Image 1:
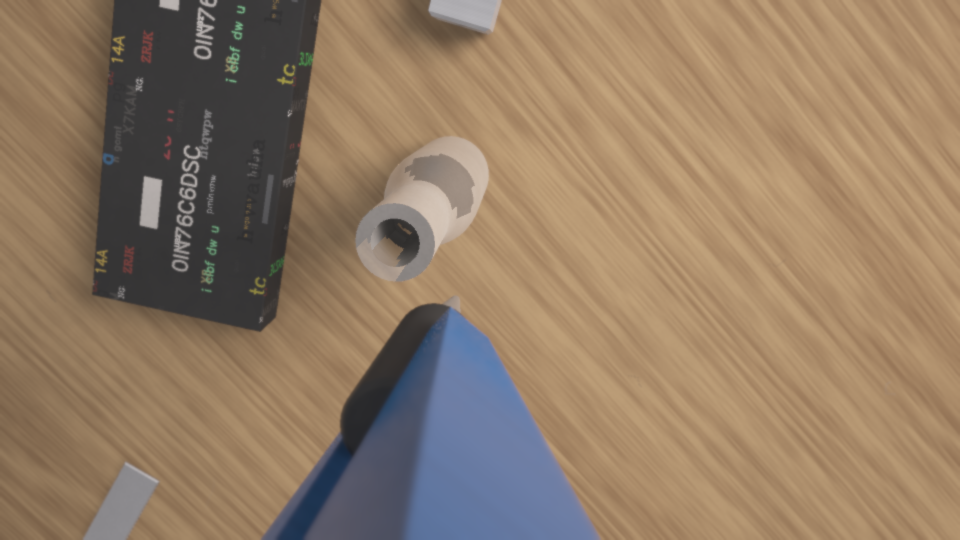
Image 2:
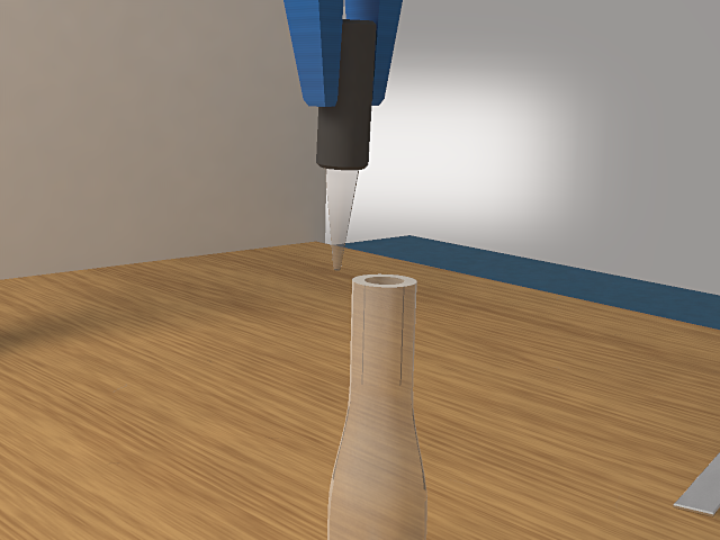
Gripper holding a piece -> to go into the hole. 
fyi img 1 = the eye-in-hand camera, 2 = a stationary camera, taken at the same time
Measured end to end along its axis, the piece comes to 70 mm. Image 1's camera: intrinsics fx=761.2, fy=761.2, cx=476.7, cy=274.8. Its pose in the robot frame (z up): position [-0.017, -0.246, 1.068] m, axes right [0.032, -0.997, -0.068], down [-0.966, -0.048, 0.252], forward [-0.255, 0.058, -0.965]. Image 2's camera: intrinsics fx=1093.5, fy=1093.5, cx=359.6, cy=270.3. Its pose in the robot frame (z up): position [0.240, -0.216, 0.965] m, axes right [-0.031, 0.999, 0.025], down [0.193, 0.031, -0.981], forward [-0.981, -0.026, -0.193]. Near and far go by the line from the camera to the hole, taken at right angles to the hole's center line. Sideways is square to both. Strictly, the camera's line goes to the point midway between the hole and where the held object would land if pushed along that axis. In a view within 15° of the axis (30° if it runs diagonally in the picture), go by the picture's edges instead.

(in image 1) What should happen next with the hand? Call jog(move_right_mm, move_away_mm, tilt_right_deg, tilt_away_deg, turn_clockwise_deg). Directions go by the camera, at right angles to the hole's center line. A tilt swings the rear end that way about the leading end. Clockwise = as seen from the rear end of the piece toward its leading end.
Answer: jog(-17.8, -4.9, 2, 1, 0)
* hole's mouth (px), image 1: (395, 242)
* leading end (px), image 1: (455, 299)
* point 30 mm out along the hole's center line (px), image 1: (366, 277)
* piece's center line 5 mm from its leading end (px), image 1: (452, 305)
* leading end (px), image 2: (336, 269)
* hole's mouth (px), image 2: (384, 280)
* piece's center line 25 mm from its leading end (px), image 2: (341, 183)
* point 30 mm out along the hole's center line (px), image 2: (387, 171)
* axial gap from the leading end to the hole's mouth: 0.2 mm
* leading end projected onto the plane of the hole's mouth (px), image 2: (336, 270)
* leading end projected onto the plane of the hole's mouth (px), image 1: (455, 299)

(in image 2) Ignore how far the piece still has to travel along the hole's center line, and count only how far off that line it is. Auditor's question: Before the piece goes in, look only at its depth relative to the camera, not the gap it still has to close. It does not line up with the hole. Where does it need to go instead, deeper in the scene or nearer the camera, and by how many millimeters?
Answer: Nearer the camera, 12.7 mm

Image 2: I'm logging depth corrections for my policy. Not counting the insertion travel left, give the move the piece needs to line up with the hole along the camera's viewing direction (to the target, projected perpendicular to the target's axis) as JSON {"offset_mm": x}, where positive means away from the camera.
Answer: {"offset_mm": -12.7}
